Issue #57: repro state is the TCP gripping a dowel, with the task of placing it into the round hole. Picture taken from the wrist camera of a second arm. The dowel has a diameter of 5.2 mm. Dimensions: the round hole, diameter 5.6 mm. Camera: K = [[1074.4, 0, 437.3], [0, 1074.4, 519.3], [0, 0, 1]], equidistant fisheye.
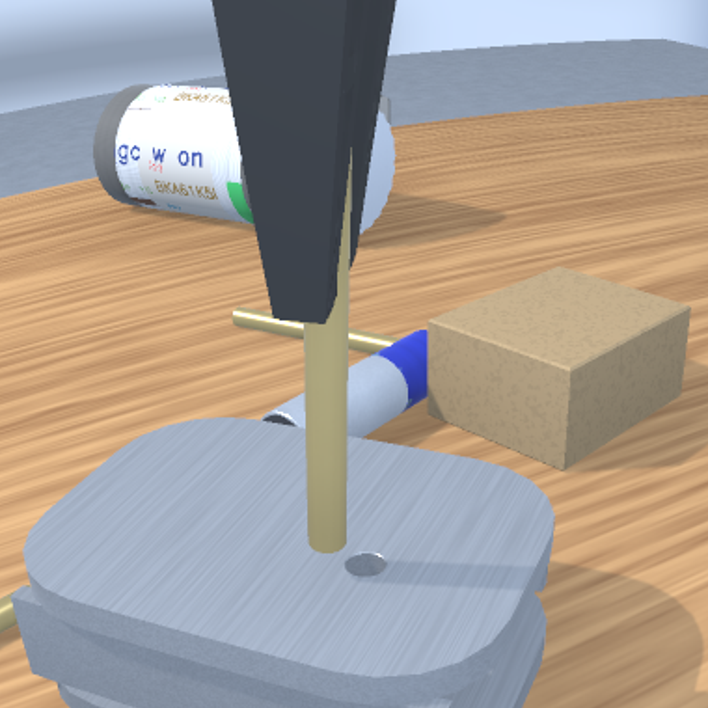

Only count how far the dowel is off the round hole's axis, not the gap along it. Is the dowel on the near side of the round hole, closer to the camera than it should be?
Yes

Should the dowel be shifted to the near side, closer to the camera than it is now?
No

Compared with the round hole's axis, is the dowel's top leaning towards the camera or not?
yes

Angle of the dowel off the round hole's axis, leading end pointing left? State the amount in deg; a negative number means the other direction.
2

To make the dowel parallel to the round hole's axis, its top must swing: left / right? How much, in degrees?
left, 2°
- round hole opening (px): x=365, y=564
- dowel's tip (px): x=327, y=540
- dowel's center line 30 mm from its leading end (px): x=326, y=346
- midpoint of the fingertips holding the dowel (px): x=317, y=284
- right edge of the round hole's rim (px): x=385, y=563
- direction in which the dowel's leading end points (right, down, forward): [-0.06, 0.77, 0.64]
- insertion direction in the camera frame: [0.00, 0.84, 0.55]
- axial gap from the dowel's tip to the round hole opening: 5.1 mm
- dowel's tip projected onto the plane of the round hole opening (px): x=329, y=571
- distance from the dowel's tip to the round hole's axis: 5.2 mm
